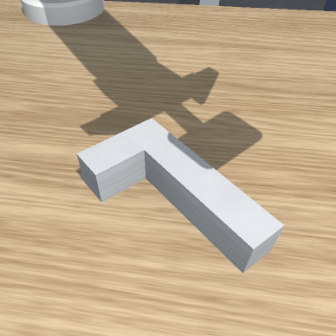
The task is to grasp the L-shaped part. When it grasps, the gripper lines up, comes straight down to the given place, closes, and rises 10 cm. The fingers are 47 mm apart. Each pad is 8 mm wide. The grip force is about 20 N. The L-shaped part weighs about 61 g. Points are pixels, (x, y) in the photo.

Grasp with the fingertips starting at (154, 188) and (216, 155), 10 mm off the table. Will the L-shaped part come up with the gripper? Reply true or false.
true
